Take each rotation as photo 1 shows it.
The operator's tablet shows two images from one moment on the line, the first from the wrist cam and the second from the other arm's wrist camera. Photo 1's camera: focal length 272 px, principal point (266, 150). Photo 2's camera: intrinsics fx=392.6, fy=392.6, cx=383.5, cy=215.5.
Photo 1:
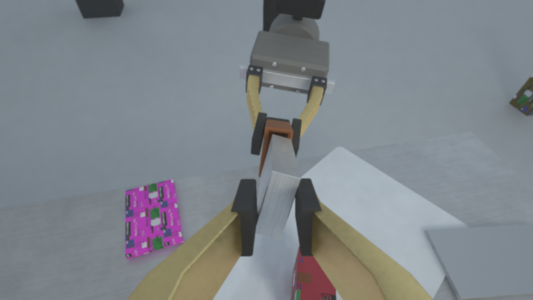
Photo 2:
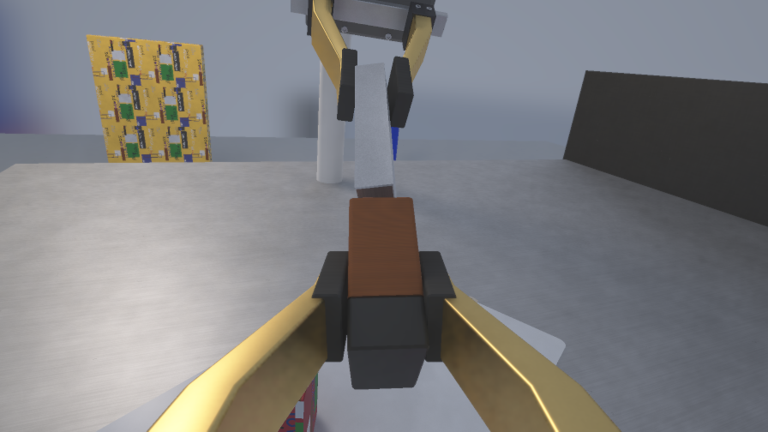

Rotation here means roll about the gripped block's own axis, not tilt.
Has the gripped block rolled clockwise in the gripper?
yes
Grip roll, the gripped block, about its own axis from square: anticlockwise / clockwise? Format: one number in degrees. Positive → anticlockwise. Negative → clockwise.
-17
